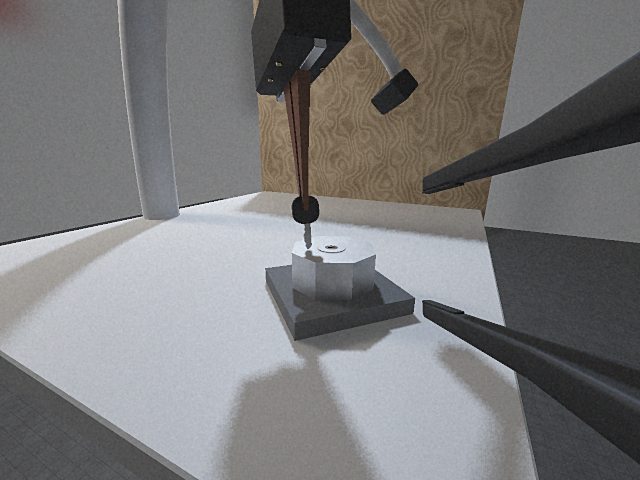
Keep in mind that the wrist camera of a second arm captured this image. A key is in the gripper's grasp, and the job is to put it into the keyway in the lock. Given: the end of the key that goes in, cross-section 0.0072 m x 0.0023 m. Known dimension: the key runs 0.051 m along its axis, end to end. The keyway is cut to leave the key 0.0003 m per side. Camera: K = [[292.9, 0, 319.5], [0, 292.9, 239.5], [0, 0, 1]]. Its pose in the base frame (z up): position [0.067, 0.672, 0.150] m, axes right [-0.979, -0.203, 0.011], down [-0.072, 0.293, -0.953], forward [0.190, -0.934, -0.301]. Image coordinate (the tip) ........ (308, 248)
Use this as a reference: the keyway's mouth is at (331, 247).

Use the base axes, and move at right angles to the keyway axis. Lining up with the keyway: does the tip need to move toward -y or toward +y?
-y

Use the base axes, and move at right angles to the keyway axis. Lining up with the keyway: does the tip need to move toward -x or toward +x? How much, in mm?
-x, 21.3 mm

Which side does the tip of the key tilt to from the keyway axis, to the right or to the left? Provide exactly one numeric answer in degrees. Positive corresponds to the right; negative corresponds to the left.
4

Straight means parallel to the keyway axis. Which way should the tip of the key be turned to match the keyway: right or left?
Left

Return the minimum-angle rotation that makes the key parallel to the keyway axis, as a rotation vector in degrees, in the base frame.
[-8, -6, 0]

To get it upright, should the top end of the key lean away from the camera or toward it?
toward

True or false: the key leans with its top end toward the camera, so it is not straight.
False

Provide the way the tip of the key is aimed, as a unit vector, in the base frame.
[-0.10, 0.14, -0.99]

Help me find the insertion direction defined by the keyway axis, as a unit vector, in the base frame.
[0.00, 0.00, -1.00]

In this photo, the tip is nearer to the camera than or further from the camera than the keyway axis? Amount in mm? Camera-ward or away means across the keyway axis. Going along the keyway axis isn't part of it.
Hard to tell from this view: probably between 12.0 mm nearer and 1.0 mm further. I'd look again from closer, or from another side.

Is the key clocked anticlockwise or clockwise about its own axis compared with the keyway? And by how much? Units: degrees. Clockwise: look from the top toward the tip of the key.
Hard to tell from this view: probably between 9° clockwise and 54° anticlockwise. I'd look again from closer, or from another side.
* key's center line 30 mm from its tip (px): (306, 217)
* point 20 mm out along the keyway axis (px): (331, 227)
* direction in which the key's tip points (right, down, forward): [0.06, 0.99, 0.15]
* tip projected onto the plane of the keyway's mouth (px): (308, 248)
